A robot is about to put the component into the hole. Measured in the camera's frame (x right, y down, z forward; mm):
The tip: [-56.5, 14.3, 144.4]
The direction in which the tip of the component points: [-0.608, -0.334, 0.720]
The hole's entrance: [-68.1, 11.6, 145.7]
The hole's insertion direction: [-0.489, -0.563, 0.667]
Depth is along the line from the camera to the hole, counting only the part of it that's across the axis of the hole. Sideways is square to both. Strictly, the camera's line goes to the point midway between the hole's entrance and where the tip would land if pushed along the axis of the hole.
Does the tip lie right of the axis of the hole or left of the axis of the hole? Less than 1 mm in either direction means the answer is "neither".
right

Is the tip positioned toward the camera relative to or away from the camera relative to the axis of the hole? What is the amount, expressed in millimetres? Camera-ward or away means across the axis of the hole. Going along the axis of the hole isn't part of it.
away, 1 mm

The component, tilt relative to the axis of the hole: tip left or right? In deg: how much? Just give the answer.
left, 8°

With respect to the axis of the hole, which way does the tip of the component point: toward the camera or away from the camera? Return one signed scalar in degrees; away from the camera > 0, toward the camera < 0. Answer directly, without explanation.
13
